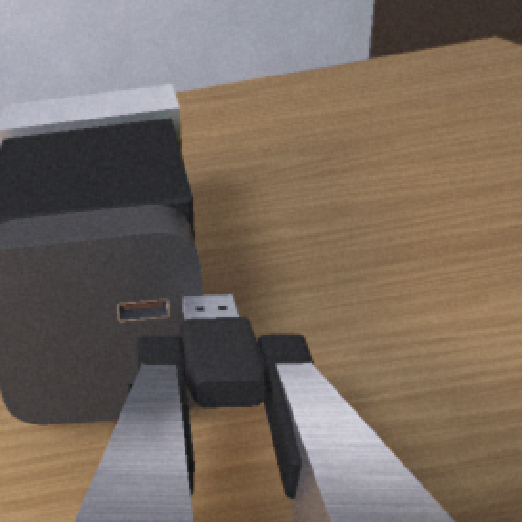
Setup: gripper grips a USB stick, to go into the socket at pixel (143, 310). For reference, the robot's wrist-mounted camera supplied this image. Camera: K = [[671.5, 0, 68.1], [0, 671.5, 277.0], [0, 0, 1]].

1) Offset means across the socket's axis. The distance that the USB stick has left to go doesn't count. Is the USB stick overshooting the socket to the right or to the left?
right

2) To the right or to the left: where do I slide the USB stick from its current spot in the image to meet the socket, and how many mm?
To the left, 15.7 mm

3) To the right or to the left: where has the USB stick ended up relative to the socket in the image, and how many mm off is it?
To the right, 15.7 mm
